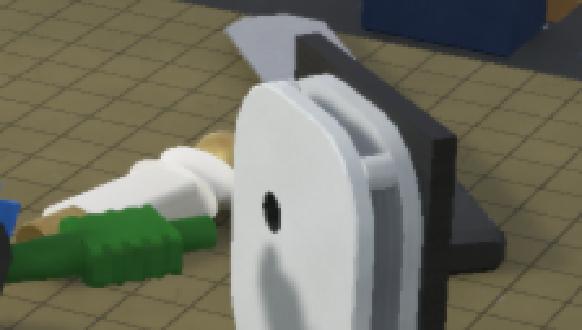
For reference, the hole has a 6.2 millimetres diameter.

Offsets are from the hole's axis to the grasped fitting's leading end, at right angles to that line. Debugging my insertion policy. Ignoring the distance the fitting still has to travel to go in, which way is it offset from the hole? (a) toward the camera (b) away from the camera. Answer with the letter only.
b
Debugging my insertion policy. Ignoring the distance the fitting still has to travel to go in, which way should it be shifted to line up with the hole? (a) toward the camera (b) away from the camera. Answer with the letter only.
a
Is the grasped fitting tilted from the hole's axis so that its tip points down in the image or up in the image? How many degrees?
0.0°
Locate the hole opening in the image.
(272, 212)
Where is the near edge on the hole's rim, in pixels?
(279, 211)
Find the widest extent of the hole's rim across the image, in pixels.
40
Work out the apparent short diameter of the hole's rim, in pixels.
16
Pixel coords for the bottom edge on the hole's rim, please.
(275, 232)
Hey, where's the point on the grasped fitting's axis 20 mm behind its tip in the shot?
(92, 250)
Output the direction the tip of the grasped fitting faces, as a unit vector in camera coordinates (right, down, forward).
[0.89, -0.18, 0.41]
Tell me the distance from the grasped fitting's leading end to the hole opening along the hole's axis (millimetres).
9
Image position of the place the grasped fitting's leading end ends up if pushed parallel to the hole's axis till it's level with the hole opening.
(263, 222)
